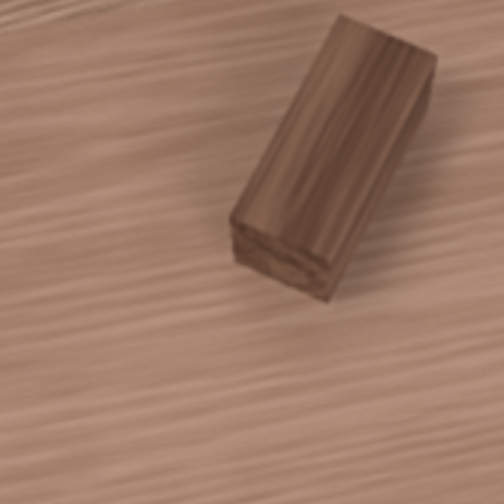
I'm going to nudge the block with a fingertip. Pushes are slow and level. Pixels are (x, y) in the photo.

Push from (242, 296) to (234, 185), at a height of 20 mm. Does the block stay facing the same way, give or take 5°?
No
